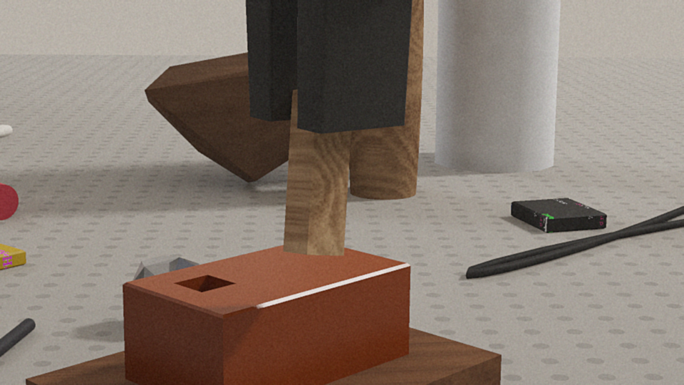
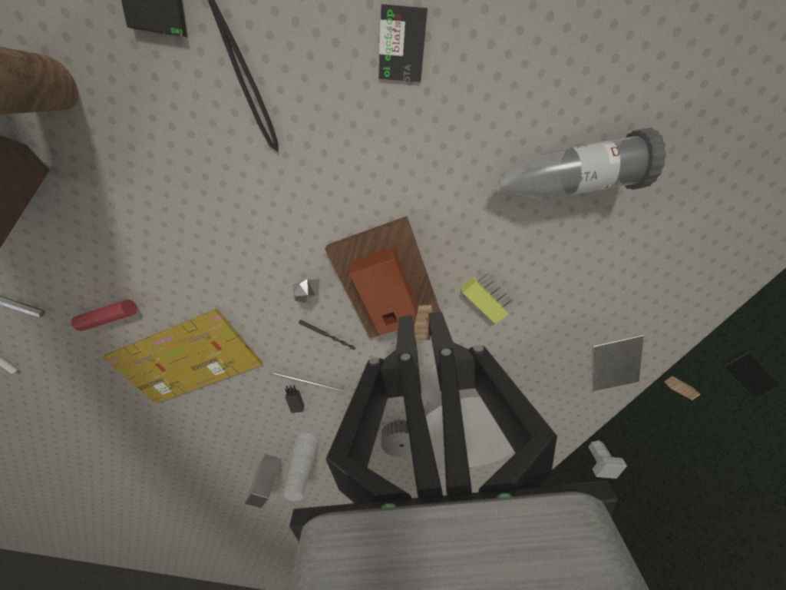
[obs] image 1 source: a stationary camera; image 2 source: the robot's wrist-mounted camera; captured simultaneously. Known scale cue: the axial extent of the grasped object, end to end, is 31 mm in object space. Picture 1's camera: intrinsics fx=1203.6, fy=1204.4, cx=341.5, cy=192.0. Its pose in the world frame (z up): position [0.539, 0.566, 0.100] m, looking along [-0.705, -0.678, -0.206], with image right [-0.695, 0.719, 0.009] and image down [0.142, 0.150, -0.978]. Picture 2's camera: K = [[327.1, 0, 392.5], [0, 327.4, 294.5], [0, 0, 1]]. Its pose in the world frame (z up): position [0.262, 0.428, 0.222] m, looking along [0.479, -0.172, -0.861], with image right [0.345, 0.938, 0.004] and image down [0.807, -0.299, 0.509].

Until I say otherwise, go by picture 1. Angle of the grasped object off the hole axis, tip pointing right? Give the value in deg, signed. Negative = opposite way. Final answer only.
-4
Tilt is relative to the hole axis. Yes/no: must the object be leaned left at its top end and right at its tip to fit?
yes
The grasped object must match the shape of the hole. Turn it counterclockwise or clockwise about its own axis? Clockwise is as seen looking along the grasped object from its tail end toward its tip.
counterclockwise
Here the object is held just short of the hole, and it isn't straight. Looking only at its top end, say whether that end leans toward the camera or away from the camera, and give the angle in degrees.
Away from the camera, 12°
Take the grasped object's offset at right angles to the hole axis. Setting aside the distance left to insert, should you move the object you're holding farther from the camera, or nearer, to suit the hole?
Farther
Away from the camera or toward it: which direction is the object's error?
Toward the camera.
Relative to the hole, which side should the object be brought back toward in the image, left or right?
Left
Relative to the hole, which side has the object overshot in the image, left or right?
Right
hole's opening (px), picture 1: x=204, y=283
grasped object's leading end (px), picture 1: x=313, y=253
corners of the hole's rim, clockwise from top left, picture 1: x=173, y=283, x=207, y=274, x=236, y=283, x=201, y=292
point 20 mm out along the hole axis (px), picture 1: x=203, y=188
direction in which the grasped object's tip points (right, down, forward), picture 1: [-0.06, 1.00, 0.00]
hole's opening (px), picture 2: x=389, y=318
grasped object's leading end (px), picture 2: x=425, y=311
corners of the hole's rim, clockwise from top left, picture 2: x=381, y=315, x=393, y=311, x=398, y=321, x=386, y=325
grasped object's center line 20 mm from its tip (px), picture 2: x=423, y=325
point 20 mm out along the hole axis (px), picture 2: x=389, y=336
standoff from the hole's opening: 11 mm
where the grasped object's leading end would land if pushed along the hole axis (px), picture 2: x=424, y=302
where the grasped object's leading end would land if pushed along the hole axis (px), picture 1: x=313, y=307
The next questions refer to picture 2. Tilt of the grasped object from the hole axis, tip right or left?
right
